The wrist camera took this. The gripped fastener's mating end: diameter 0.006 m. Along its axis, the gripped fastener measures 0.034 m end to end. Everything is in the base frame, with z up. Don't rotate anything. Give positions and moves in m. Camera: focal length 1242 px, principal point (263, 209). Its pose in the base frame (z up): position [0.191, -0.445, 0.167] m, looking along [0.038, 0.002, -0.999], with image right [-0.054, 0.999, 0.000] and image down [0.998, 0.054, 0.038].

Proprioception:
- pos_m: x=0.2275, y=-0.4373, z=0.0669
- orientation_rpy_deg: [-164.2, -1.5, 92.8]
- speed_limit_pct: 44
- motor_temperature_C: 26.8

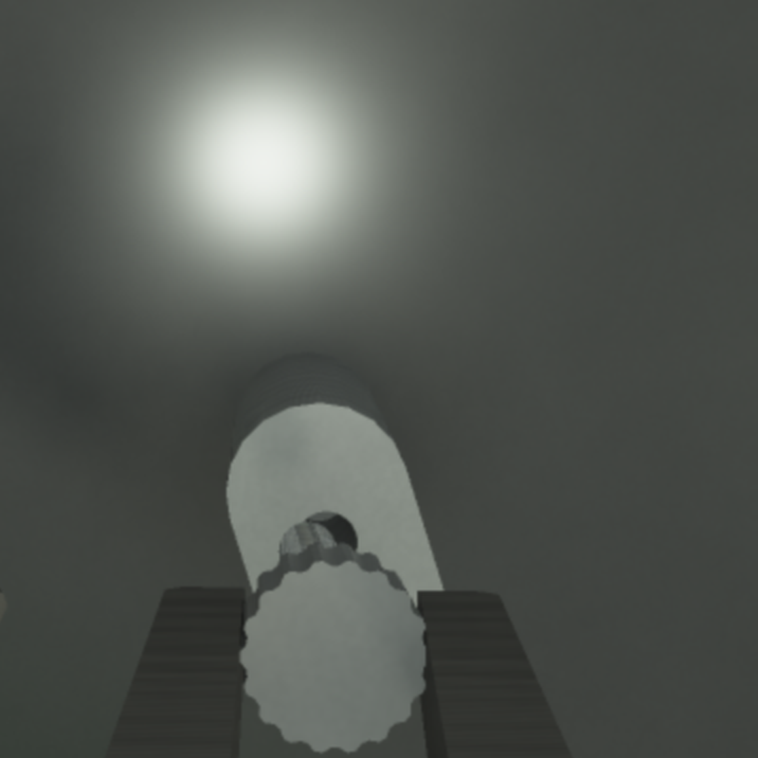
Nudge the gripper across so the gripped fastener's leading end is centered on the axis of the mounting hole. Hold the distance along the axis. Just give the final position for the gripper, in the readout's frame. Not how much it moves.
x=0.2283, y=-0.4350, z=0.0669
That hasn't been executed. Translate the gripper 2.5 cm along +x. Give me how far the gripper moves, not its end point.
x=0.0250, y=0.0000, z=0.0000
